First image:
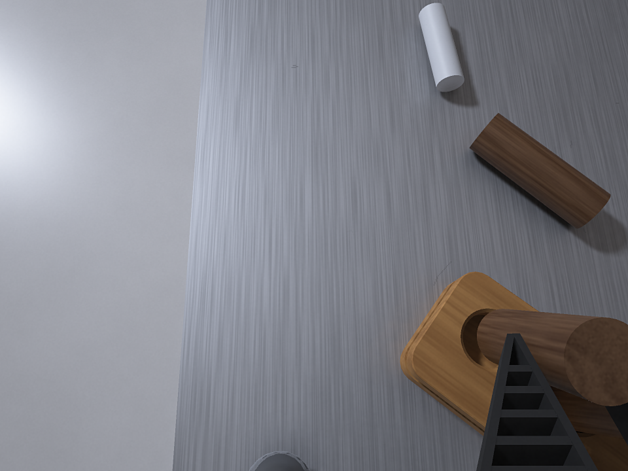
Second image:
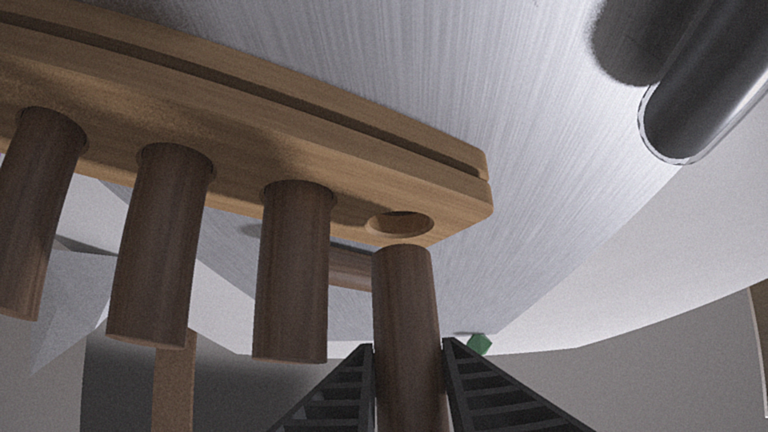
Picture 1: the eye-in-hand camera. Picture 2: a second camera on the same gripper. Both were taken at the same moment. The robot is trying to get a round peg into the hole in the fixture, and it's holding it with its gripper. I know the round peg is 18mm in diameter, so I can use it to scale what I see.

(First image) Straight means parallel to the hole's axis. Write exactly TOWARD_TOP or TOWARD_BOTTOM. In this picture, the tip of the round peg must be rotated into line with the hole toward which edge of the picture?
TOWARD_BOTTOM
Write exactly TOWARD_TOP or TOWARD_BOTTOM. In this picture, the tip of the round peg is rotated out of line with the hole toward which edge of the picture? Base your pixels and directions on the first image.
TOWARD_TOP
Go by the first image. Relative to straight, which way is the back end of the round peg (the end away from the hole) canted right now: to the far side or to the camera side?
Camera side
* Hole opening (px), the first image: [491, 339]
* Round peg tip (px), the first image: [504, 337]
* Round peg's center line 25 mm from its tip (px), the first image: [541, 345]
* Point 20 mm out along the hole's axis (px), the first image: [517, 333]
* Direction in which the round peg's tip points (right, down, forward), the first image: [0.00, 0.13, 0.99]
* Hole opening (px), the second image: [399, 225]
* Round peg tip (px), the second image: [400, 259]
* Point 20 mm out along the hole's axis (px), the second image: [401, 289]
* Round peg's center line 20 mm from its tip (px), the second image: [405, 322]
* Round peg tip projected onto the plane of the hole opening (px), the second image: [399, 225]
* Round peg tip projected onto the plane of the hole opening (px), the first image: [491, 340]
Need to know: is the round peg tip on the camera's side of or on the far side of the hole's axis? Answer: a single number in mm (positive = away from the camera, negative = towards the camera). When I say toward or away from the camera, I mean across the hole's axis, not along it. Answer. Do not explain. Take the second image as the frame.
0
